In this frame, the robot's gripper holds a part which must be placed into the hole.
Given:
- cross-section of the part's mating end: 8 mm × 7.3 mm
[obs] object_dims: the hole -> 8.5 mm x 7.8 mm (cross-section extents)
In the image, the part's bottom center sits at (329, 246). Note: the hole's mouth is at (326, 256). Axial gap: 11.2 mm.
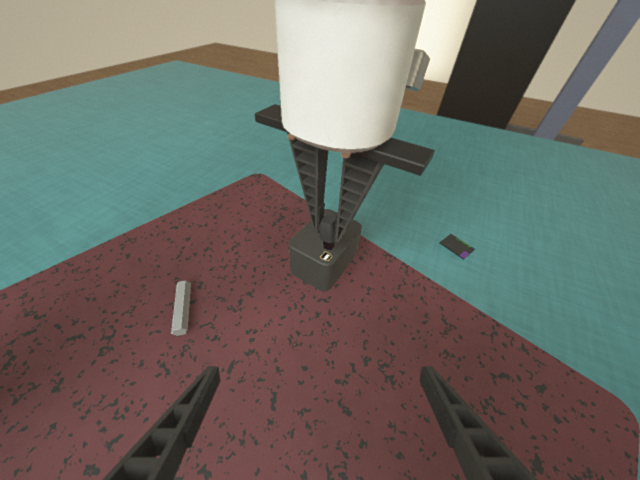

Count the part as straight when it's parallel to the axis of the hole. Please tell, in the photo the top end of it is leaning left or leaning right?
left
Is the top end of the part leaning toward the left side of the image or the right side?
Left side
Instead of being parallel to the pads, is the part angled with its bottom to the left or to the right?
right
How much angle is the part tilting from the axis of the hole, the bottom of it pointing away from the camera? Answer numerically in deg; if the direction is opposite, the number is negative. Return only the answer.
-2.1
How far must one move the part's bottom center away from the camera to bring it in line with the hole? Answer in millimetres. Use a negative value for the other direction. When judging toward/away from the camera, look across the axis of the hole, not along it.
-1
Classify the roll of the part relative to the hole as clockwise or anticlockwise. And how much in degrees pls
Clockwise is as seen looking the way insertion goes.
Unclear from this view: probably between 21.0 deg clockwise and 14.0 deg anticlockwise. A closer look or another angle would help.
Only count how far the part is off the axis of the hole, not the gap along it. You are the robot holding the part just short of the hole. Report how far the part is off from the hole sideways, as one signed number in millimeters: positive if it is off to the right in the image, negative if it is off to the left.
+2 mm
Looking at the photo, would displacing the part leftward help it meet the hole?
Yes
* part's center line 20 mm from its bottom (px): (329, 229)
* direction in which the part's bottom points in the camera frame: [0.04, 0.72, 0.69]
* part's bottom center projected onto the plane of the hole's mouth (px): (328, 255)
